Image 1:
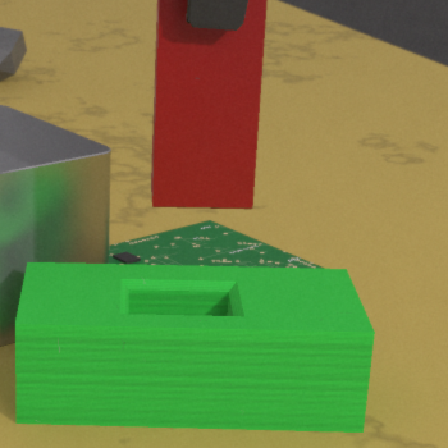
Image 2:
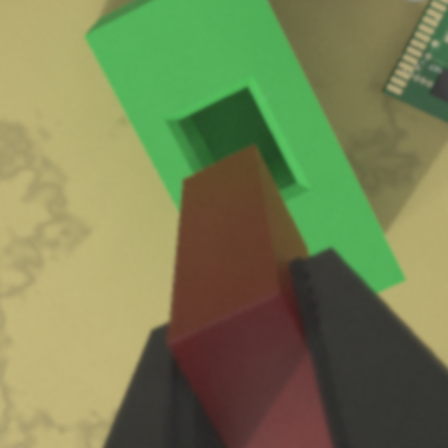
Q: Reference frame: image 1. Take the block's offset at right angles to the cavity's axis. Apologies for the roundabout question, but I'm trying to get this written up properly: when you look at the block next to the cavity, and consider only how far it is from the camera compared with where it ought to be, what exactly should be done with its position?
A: Move it farther from the camera

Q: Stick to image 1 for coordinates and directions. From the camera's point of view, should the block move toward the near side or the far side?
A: Toward the far side.

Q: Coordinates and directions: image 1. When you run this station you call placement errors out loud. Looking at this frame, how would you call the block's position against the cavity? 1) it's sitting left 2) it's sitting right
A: 2

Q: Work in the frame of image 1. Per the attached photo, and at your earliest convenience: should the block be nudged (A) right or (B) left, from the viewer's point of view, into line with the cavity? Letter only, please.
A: B

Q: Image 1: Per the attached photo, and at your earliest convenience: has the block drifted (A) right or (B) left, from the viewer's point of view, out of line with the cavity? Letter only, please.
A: A
